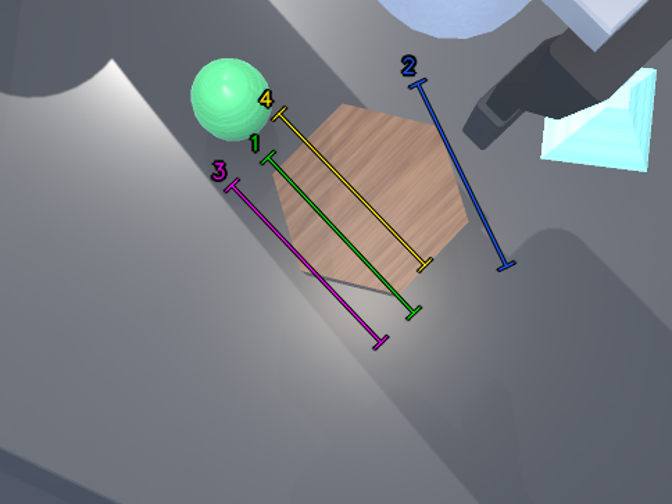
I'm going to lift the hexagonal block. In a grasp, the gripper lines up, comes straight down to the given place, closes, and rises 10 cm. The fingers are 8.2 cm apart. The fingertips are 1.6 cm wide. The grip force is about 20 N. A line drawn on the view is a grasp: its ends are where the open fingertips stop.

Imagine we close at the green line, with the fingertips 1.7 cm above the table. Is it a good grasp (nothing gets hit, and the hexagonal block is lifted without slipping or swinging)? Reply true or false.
true
